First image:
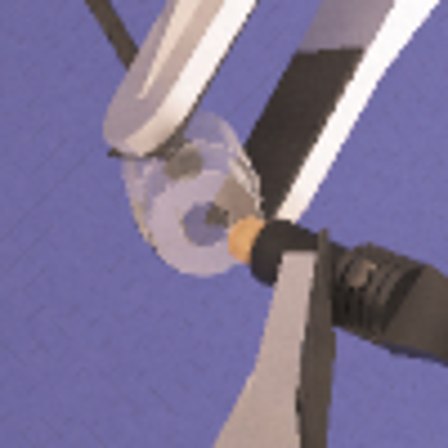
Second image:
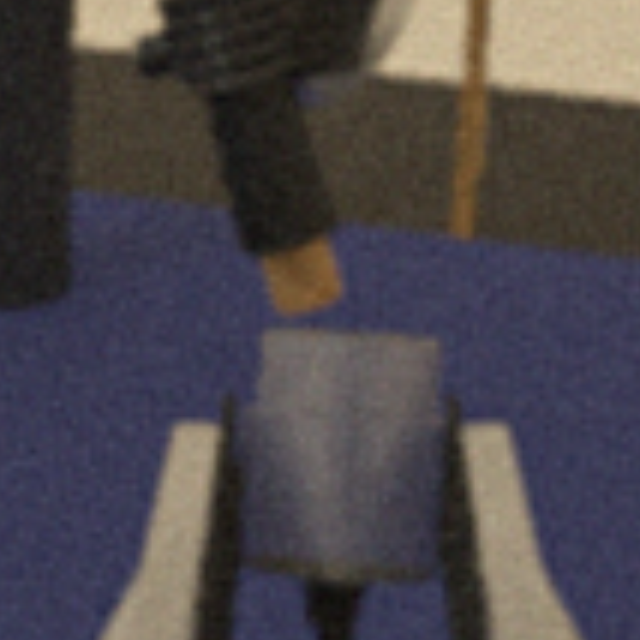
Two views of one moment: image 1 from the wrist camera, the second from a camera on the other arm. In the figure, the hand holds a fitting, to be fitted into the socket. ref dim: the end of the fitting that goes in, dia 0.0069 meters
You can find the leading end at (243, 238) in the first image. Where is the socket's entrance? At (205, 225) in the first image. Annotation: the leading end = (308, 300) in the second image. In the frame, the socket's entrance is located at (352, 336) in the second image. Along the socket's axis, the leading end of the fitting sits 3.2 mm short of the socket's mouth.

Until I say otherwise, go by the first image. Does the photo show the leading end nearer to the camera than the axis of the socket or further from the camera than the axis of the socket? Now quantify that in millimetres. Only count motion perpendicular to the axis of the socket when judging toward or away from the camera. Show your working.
The first image: leading end at (243, 238), socket at (205, 225)
The second image: leading end at (308, 300), socket at (352, 336)
Let g be the gap along the axis, d the offset away from the first image's camera, and s the offset to the right in the first image
s ≈ 4.7 mm
In the first image it looks 3.9 mm out along the axis: 0.47 g + 0.88 d - 0.03 s = 3.9
In the second image it looks 3.3 mm out along the axis: 1.0 g - 0.02 d + 0.04 s = 3.3
Solving: g = 3.2 mm, d = 2.9 mm
So: further, 2.9 mm

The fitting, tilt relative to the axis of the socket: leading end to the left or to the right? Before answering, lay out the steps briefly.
Leading end at (243, 238)
30 mm back along its center line: (390, 300)
If it were straight, that would be at (290, 342)
The difference has a component of 111.2 px to the right
At about 7.5 px/mm, that's 111.2 / 7.5 = 14.8 mm
Its rear end leans asin(14.8 / 30) = 30° that way, so its leading end points to the left
So: left
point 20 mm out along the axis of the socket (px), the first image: (230, 289)
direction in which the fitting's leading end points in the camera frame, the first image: [-0.78, -0.22, 0.59]
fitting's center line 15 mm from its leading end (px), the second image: (268, 160)
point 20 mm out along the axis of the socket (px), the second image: (366, 143)
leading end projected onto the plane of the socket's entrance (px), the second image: (306, 331)
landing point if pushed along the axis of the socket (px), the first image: (239, 229)
